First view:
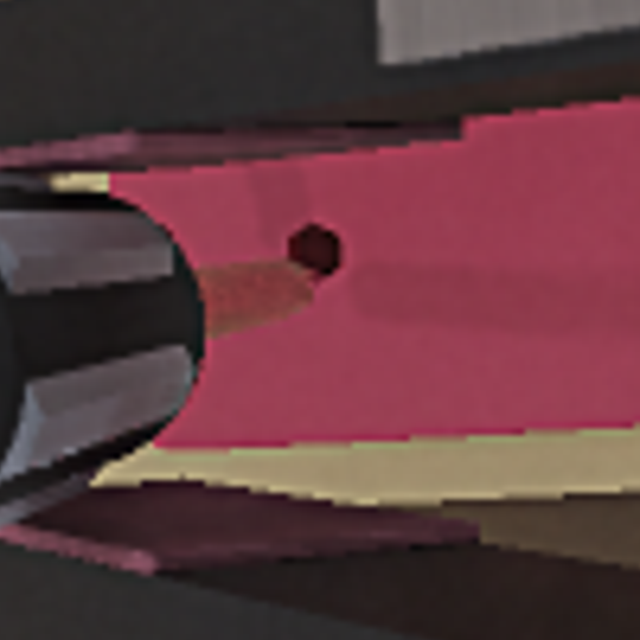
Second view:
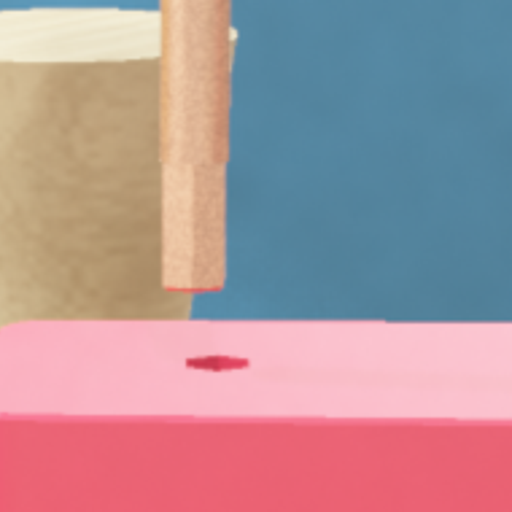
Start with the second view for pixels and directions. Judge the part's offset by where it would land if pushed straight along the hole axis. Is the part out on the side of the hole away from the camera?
No
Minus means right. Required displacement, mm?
-2 mm
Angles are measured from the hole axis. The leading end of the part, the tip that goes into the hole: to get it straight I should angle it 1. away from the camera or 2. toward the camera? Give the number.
1
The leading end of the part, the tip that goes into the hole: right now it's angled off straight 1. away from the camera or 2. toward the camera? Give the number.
2
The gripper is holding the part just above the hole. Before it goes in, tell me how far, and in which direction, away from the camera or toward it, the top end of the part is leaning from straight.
6 degrees, away from the camera
